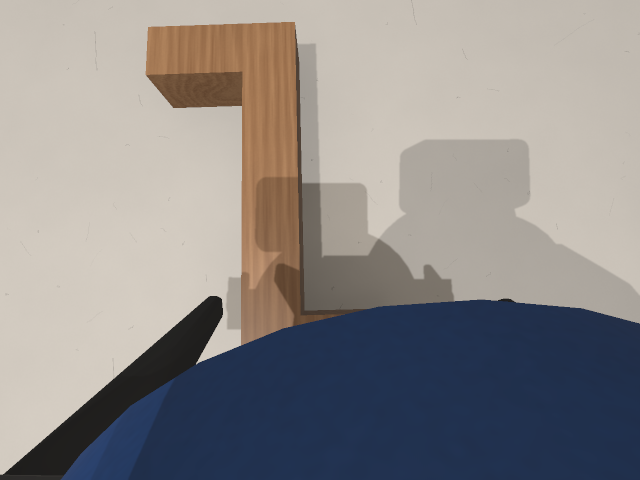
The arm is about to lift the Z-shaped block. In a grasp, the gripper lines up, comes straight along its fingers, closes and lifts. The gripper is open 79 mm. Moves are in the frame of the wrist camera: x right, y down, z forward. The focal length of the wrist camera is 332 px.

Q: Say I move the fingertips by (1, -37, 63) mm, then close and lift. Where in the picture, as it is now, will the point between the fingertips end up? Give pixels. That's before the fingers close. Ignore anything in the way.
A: (344, 204)

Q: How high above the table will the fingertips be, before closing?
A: 13 mm

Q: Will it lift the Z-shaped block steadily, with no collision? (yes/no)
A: no

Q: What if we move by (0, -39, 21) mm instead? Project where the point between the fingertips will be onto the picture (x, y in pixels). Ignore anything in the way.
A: (351, 183)

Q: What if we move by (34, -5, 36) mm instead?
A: (433, 277)

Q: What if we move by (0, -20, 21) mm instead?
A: (351, 238)

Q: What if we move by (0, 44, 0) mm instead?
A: (358, 459)
